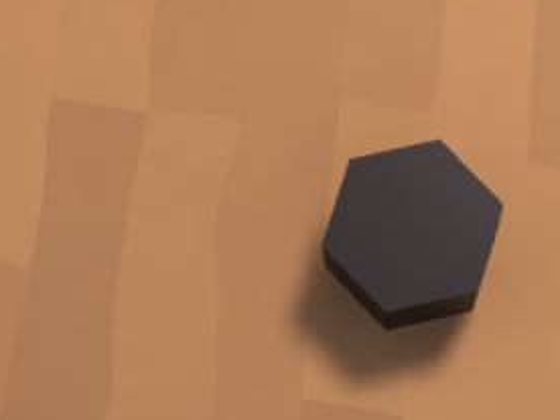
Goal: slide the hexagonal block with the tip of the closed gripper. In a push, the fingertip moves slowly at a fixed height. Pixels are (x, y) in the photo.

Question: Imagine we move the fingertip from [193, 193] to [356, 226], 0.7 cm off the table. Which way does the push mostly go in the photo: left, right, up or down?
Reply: right

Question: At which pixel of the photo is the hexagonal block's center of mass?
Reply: [412, 236]

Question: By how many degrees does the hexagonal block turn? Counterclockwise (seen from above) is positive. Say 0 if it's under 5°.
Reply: 0
